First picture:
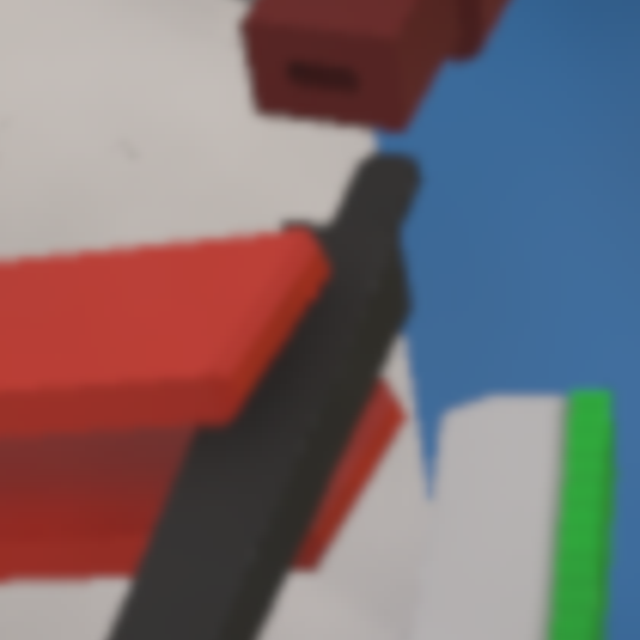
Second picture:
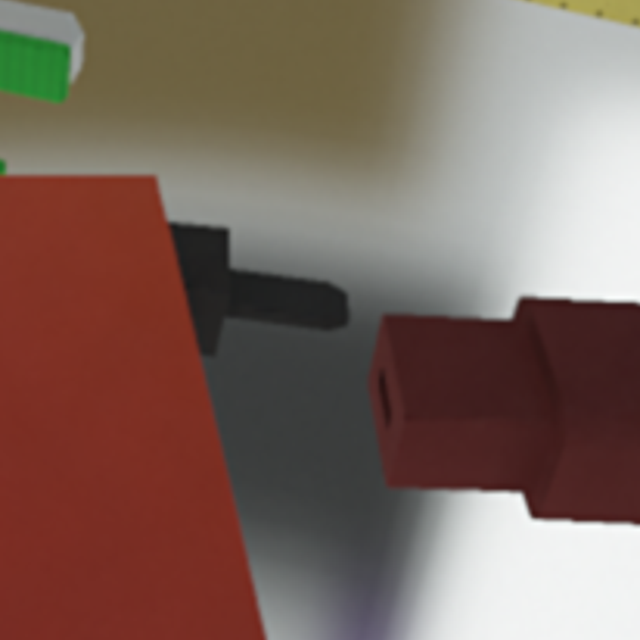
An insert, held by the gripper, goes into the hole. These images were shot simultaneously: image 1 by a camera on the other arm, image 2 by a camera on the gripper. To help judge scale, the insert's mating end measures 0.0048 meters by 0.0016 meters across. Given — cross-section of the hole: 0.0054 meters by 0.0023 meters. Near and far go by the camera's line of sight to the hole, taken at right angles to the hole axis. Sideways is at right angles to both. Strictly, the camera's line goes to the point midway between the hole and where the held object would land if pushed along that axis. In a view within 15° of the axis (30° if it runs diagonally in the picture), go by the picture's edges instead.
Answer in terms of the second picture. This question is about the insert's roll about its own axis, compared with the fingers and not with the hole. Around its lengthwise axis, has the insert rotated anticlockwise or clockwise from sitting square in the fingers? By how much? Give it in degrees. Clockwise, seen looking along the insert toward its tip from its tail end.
Clockwise, 20°

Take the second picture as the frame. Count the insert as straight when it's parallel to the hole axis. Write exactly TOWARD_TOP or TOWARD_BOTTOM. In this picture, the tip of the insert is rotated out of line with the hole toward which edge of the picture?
TOWARD_BOTTOM

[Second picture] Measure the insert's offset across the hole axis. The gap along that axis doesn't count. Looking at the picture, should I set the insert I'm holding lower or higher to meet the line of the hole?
lower

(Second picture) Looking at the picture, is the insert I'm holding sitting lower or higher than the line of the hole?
higher

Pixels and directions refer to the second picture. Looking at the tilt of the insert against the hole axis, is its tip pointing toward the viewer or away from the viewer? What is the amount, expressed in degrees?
Away, 2°

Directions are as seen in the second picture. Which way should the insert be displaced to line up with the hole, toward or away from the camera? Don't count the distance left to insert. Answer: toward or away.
toward
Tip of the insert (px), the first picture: [396, 158]
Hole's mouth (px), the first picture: [323, 77]
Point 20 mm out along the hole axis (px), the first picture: [210, 257]
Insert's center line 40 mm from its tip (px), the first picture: [194, 613]
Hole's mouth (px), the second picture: [384, 398]
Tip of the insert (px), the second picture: [346, 308]
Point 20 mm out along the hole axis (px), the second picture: [140, 386]
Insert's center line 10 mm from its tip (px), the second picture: [228, 292]
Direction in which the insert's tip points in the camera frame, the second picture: [0.99, 0.13, -0.01]
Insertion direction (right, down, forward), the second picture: [1.00, 0.04, -0.03]
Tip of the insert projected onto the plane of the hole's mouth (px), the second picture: [382, 310]
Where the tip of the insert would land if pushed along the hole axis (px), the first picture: [410, 133]

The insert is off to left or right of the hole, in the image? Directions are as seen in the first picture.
Right

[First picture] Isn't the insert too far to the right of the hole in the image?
Yes
